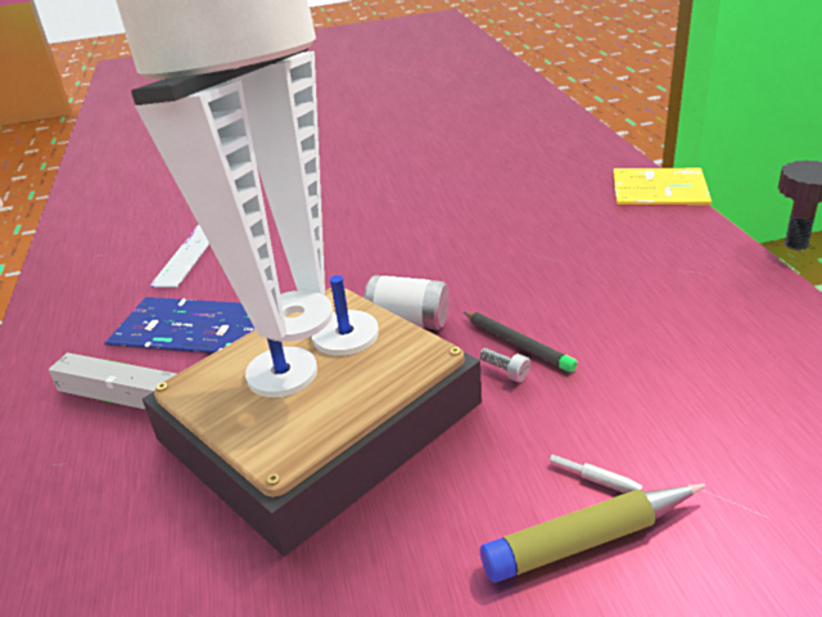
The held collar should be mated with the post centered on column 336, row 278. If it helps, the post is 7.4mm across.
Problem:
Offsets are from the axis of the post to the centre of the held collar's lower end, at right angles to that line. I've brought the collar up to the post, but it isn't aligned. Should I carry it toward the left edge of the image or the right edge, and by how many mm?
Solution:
The right edge, 24.5 mm
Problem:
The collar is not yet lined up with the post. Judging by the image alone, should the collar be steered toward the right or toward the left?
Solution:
Toward the right
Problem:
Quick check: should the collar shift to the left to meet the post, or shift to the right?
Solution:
It should shift to the right.
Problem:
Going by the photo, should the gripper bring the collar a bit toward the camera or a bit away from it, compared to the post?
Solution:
A bit away from the camera, 37.6 mm.
